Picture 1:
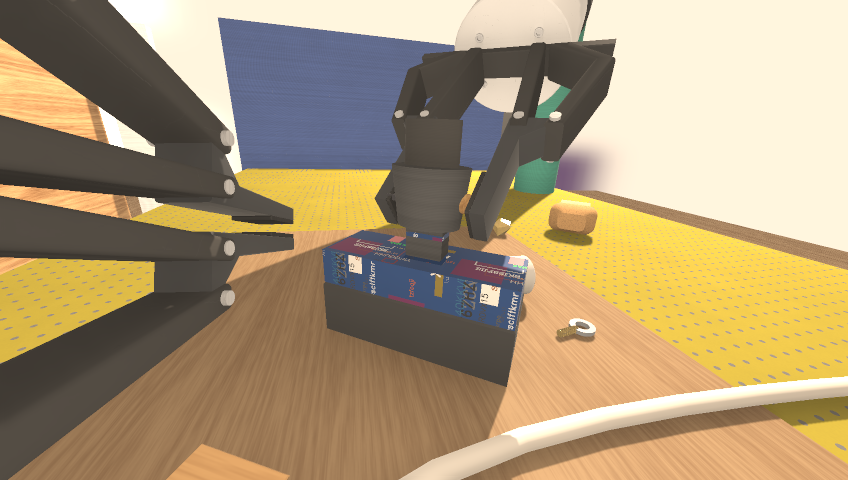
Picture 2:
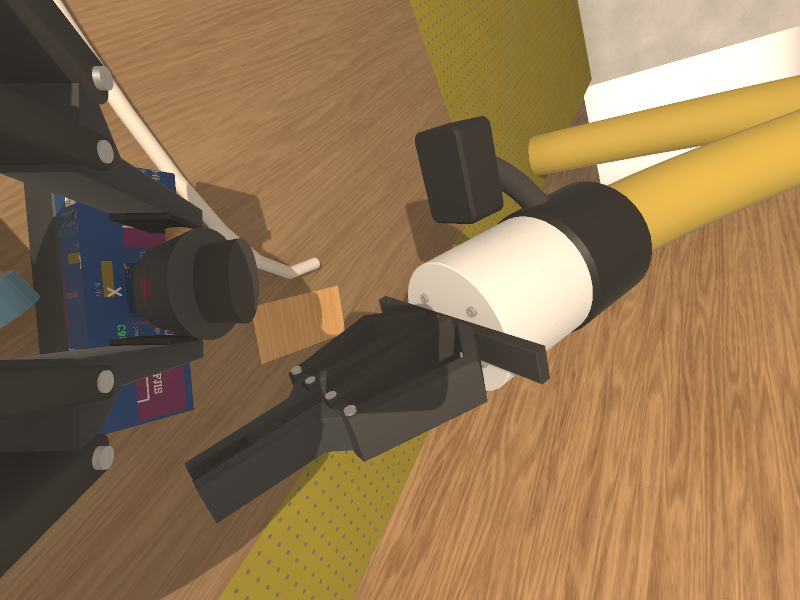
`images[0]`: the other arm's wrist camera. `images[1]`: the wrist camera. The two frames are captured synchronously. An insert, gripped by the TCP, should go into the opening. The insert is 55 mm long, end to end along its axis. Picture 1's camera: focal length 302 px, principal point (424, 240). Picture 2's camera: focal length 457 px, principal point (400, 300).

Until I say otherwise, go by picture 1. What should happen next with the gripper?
It's lined up and straight, so slide it straight in.
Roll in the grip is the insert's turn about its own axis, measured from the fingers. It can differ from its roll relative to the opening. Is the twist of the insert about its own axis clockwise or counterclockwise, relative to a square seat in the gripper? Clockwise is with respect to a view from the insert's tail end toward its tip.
counterclockwise
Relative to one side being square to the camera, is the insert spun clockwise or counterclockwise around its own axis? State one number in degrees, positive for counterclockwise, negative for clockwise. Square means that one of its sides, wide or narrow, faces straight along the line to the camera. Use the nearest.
-21
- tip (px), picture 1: (426, 254)
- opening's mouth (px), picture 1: (426, 256)
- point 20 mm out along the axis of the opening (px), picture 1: (428, 212)
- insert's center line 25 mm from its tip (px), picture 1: (429, 198)
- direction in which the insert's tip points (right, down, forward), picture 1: [-0.04, 0.94, 0.33]
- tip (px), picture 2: (145, 289)
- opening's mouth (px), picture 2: (144, 289)
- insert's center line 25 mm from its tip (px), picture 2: (184, 286)
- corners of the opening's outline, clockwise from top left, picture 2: (127, 265), (156, 265), (160, 312), (131, 314)
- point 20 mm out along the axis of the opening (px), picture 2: (175, 286)
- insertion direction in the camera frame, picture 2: [-0.81, 0.03, 0.58]
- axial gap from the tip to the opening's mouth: 0.9 mm
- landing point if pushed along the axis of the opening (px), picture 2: (144, 289)
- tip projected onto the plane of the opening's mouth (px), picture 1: (426, 256)
